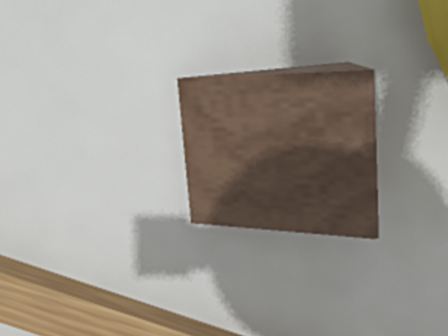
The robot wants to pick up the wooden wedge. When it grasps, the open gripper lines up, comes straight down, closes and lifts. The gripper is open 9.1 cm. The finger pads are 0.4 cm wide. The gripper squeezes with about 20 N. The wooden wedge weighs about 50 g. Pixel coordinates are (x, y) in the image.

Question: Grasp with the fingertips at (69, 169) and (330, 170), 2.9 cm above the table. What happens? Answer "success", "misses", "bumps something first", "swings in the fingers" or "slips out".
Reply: bumps something first
